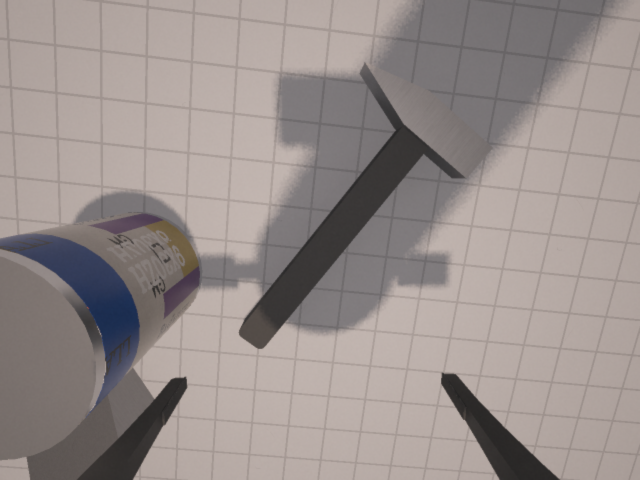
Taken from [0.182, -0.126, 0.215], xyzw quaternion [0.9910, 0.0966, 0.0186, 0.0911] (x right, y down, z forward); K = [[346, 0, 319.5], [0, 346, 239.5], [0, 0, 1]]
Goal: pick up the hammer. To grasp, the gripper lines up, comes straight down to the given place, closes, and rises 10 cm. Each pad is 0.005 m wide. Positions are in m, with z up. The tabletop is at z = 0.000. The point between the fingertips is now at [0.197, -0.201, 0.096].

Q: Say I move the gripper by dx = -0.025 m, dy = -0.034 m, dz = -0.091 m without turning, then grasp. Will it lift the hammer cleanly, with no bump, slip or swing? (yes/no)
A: no
